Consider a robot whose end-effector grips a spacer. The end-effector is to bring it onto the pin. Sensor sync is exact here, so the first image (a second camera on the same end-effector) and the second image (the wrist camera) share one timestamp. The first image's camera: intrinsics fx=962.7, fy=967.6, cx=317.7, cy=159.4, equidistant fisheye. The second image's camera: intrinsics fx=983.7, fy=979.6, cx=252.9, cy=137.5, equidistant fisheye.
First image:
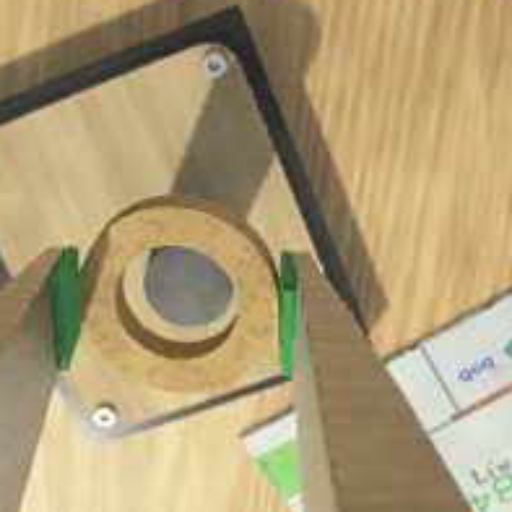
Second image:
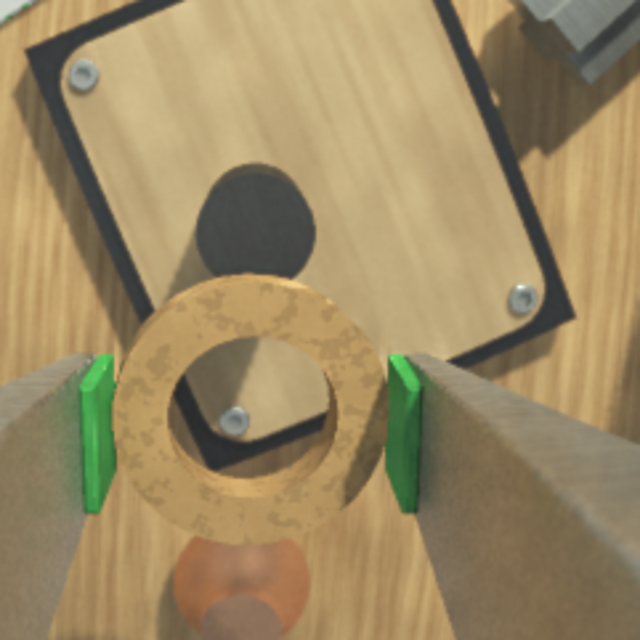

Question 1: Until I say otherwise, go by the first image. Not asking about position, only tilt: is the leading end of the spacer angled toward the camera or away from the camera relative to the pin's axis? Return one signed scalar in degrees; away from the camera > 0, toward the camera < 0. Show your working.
If it were straight, the spacer would be seen about 24° from end-on
It's seen about 26° from end-on
Its back end leans 26 - 24 = 2° away from the camera, so its leading end points toward the camera
Answer: -2

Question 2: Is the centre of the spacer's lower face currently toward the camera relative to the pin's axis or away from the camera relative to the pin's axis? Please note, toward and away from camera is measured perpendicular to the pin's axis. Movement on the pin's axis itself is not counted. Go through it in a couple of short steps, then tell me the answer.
Leading end at x=182, y=287, pin at x=188, y=285
Gap along the axis ≈ 39.3 mm
Pushed straight on, it lands at x=194, y=211
Its miss has a component of 74.0 px toward the camera
Scale that way ≈ 4.47 px/mm
Offset = 74.0 / 4.47 = 16.6 mm
Answer: toward
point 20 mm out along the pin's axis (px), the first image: x=183, y=326
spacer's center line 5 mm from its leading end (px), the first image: x=177, y=300
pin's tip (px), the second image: x=255, y=233
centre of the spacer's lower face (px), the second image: x=248, y=403
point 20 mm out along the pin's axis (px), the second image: x=256, y=250
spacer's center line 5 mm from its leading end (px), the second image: x=252, y=415
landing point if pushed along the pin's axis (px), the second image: x=248, y=332
